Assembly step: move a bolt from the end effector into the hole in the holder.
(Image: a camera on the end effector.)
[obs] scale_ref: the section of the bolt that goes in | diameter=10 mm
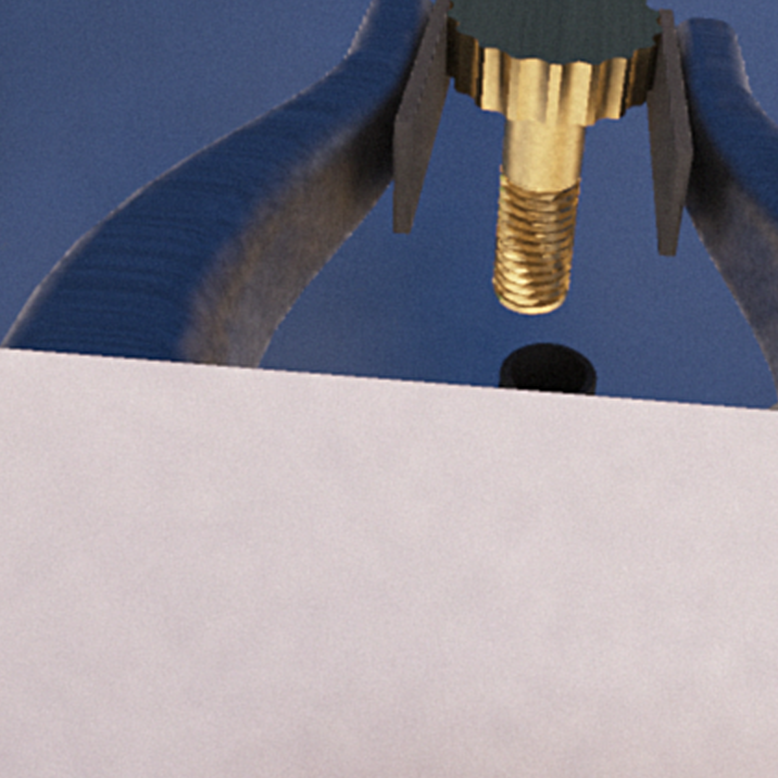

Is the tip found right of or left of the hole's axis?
left

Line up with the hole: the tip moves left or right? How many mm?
right, 3.4 mm

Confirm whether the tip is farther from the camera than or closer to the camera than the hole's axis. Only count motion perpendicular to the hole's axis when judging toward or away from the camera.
farther

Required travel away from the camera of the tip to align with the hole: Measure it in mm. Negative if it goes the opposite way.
-1.9

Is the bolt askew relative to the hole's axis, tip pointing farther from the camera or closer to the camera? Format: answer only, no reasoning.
farther
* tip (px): x=530, y=290
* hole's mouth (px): x=548, y=372
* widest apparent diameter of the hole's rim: 77 px
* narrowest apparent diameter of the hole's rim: 52 px
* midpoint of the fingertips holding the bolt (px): x=552, y=44
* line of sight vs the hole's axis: 49°
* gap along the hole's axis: 11.8 mm
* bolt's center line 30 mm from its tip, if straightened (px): x=548, y=83
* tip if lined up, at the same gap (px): x=556, y=301
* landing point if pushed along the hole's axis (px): x=524, y=360
